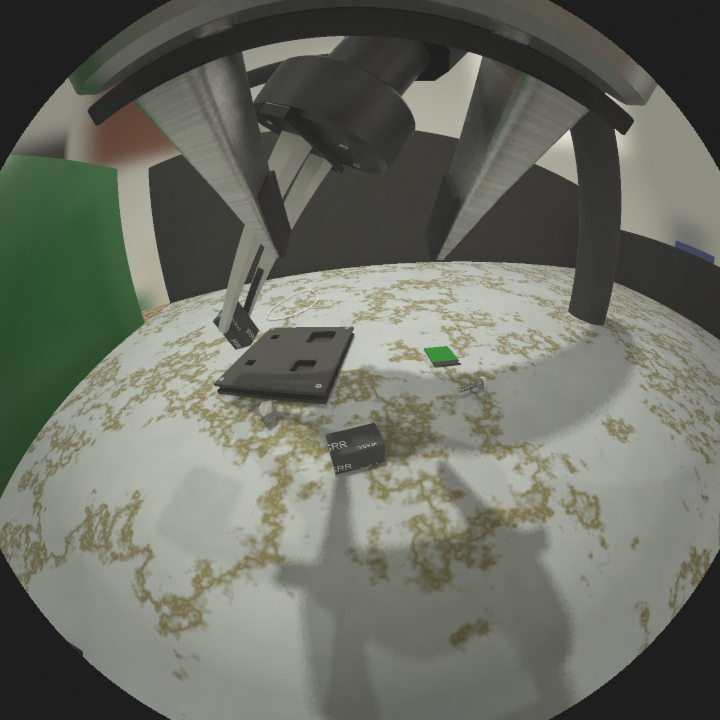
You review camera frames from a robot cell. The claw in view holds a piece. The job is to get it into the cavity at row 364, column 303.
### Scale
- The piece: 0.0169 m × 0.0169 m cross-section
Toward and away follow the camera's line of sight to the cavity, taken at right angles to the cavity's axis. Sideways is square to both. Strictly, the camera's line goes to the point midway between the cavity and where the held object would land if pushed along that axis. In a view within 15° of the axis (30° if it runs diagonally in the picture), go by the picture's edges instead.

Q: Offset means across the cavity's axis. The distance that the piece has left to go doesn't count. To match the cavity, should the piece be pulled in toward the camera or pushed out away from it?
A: Pushed out

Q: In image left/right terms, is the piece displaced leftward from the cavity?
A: Yes

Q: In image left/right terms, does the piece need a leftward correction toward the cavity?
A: No

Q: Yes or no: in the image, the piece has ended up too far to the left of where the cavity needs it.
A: Yes

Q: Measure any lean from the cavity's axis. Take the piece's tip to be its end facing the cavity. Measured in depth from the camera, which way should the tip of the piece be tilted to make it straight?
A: Toward the camera

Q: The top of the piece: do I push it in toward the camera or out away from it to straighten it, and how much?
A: Out away from the camera, 5 degrees

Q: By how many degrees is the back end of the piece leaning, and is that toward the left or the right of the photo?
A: 21°, toward the left.
